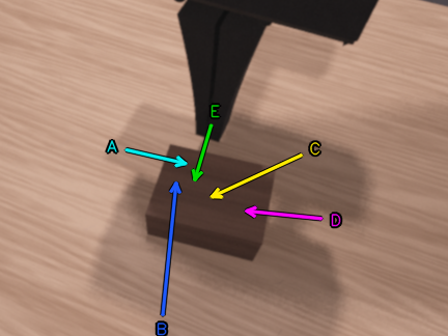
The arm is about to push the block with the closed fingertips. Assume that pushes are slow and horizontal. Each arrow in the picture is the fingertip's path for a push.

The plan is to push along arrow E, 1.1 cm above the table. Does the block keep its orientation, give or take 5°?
No.

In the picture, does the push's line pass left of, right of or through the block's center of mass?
Left of it

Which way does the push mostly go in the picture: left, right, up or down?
down

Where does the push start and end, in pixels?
From (211, 125) to (195, 179)
